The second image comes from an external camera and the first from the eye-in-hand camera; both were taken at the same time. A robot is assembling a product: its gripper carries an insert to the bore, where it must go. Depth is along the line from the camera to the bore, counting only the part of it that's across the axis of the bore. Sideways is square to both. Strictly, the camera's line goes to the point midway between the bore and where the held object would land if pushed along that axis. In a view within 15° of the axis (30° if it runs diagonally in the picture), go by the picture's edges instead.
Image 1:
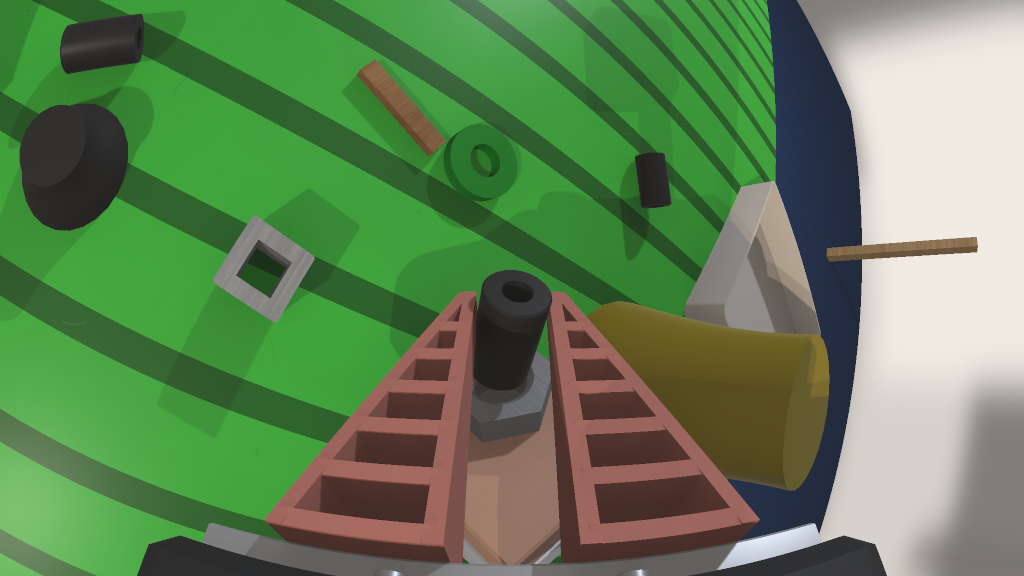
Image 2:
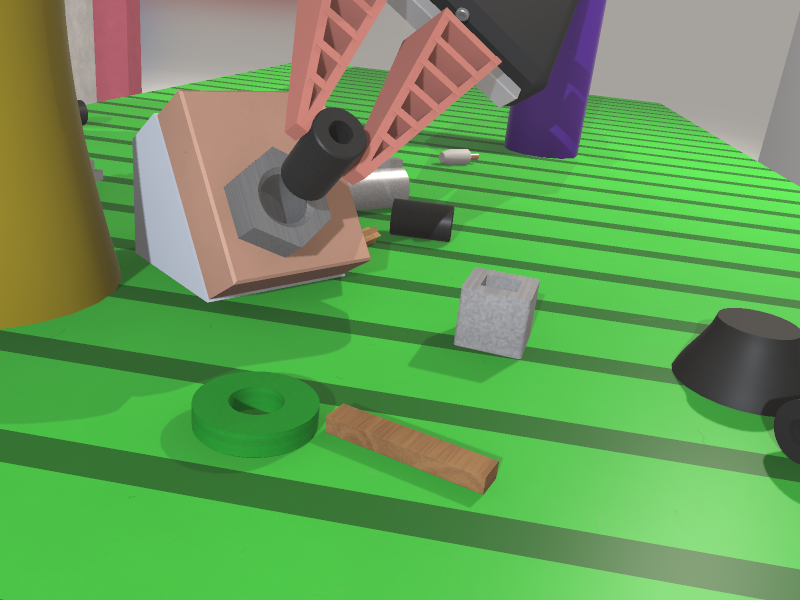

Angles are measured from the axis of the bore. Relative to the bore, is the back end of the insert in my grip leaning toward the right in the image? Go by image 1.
Yes
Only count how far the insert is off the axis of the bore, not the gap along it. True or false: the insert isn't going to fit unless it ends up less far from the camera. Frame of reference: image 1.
False
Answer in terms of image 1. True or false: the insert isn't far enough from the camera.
True
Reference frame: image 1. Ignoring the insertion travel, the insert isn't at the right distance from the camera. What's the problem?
It's too close to the camera.
